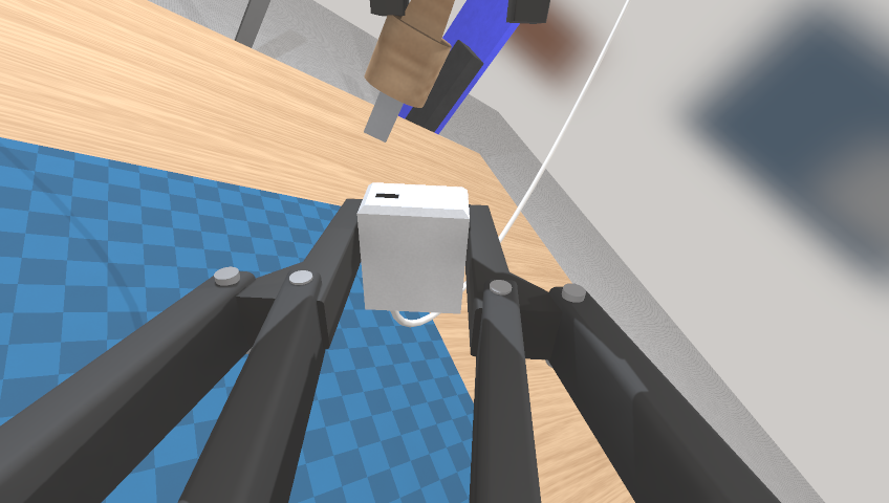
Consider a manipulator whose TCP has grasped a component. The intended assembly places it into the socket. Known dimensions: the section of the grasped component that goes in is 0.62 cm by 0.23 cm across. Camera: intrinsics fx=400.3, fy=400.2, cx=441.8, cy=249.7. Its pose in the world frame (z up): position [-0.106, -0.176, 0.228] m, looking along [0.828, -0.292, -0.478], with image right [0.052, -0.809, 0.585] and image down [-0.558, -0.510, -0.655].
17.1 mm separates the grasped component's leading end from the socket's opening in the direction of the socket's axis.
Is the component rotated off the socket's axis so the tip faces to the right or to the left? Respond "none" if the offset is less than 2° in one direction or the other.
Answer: left
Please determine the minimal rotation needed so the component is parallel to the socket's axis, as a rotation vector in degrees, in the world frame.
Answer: [-25, -1, 1]
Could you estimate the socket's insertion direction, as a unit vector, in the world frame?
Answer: [0.00, -0.55, -0.84]
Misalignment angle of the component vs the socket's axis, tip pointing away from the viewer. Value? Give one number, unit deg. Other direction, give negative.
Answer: 4
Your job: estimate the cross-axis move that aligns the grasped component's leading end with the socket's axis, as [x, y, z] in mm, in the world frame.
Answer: [0.3, -2.2, 1.4]
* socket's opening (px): (387, 195)
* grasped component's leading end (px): (375, 136)
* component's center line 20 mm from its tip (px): (407, 61)
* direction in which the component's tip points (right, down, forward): [-0.46, 0.73, 0.50]
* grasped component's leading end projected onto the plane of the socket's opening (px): (378, 195)
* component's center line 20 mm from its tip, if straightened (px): (370, 50)
